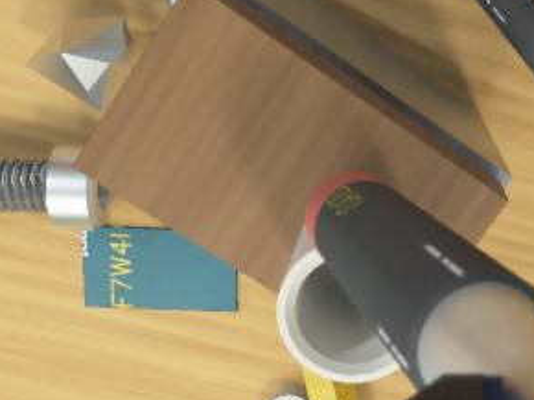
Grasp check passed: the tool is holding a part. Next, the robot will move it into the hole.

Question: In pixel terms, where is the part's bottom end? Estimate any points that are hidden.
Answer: [352, 219]
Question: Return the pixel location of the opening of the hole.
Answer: [352, 313]
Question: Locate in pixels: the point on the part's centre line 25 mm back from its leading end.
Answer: [378, 244]
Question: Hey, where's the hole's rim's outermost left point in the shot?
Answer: [294, 304]
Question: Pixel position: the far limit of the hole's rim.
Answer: [344, 366]
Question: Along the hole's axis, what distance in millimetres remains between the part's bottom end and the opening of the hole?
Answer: 7.9 mm
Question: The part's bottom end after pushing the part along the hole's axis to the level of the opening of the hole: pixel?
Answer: [354, 209]
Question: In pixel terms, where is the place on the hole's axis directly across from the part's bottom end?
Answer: [351, 326]
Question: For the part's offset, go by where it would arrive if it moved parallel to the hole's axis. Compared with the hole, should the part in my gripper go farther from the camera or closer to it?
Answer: It should go farther from the camera.
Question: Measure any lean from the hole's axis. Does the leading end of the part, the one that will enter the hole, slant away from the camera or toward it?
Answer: away
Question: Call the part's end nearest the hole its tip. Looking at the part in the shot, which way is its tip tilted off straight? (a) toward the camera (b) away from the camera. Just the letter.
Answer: b
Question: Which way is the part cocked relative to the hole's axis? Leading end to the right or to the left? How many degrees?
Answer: Left, 11.7°
